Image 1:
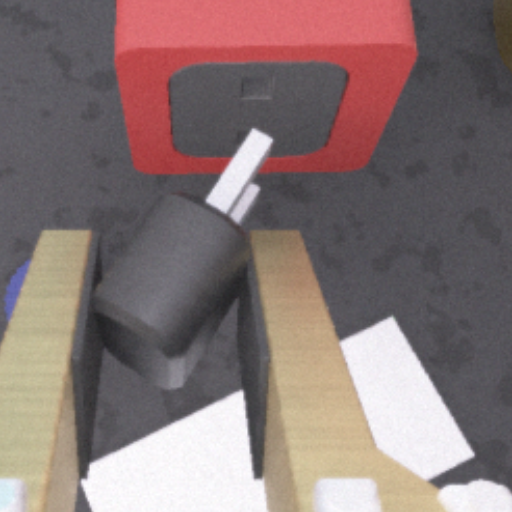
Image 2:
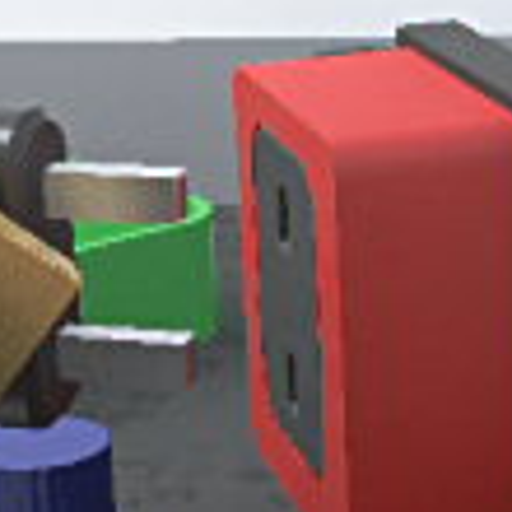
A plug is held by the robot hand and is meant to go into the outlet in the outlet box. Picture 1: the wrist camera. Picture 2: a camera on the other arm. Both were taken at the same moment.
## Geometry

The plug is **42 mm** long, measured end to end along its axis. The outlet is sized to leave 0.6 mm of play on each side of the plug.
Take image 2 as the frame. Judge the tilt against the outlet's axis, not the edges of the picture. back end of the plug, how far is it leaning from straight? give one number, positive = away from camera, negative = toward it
+31°

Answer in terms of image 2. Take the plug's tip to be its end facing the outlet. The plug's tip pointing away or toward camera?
toward

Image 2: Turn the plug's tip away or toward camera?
away

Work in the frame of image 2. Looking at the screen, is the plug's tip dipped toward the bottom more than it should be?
Yes

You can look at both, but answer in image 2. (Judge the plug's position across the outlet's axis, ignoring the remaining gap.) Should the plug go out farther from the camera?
Yes

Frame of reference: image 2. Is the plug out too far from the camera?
No

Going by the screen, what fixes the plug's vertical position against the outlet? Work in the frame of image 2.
Bring it lower

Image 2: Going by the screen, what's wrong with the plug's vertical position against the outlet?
It's high
